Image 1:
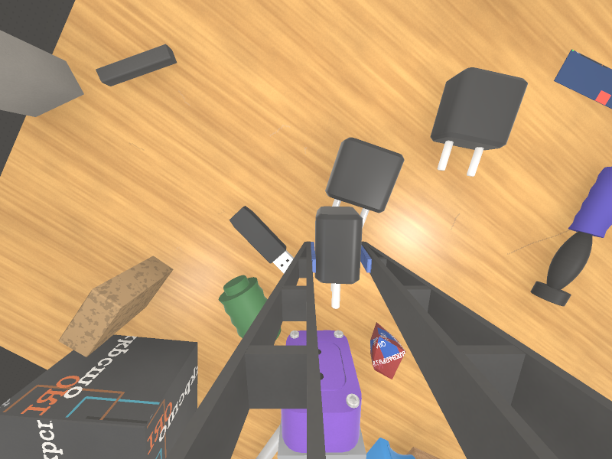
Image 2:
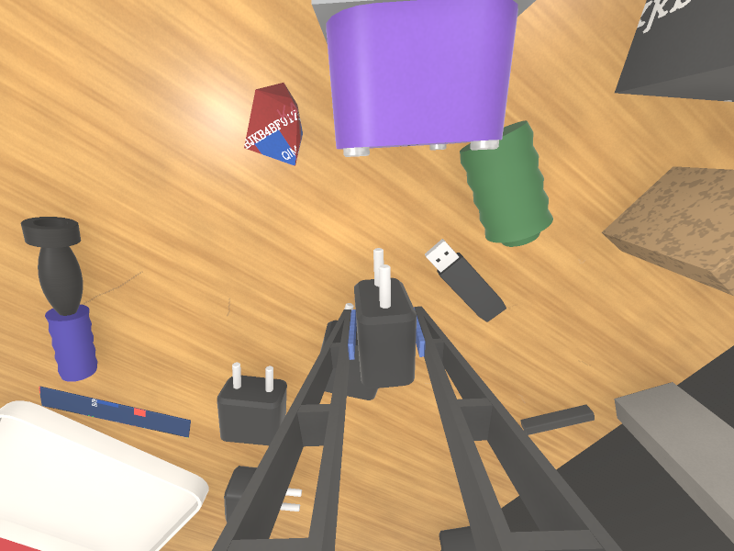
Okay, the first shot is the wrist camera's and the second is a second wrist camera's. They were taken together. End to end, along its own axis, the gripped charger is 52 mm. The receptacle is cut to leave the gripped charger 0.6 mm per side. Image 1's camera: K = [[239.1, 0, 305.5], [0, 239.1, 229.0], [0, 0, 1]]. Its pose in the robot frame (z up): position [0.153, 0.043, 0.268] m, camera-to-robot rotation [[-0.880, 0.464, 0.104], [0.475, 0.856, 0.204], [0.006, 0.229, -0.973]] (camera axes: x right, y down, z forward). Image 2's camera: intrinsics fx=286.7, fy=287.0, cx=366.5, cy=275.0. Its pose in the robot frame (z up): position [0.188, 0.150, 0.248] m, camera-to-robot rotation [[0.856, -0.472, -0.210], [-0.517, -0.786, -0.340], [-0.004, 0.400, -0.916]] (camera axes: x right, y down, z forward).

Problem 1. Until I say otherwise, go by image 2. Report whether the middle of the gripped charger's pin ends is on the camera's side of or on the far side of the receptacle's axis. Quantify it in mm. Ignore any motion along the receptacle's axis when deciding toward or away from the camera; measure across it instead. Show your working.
Image 2: tip at [381, 257], receptacle at [409, 145]
Image 1: tip at [334, 298], receptacle at [317, 363]
Let g be the gap along the axis, d the offset away from image 2's camera, and s the offset to the right in image 2
s ≈ -10.4 mm
In image 2 it looks 39.9 mm out along the axis: 1.0 g + 0.01 d = 39.9
In image 1 it looks 33.5 mm out along the axis: 0.74 g + 0.67 d - 0.09 s = 33.5
Solving: g = 39.9 mm, d = 4.6 mm
=> 4.6 mm to the far side
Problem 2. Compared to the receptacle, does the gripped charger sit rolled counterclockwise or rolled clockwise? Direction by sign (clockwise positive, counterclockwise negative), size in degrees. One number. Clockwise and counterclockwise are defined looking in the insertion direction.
5
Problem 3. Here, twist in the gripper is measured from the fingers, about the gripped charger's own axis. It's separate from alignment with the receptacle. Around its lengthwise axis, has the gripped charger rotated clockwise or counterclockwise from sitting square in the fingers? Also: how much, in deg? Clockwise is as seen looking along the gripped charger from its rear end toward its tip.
5 degrees clockwise
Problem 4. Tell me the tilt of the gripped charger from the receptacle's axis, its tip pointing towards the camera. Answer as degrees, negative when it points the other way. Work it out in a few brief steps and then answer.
Tip at [381, 257]
50 mm back along its center line: [383, 356]
If it were straight, that would be at [384, 357]
The difference has a component of 1.1 px away from the camera
At about 1.42 px/mm, that's 1.1 / 1.42 = 0.8 mm
Its rear end leans asin(0.8 / 50) = 1° that way, so its tip points towards the camera
=> 1
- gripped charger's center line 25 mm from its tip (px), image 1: [336, 258]
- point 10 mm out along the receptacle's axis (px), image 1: [317, 349]
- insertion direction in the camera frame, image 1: [0.00, 0.97, 0.23]
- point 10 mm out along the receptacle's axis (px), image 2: [408, 178]
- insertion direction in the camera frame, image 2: [-0.05, -0.92, -0.40]
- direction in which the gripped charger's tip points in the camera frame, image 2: [-0.04, -0.91, -0.41]
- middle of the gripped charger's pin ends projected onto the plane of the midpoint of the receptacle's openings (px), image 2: [377, 147]
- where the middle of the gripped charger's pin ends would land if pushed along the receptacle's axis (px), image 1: [333, 356]
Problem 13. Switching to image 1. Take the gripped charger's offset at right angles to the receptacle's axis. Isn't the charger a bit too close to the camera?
No
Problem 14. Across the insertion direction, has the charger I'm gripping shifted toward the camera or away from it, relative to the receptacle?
It has shifted away from the camera.
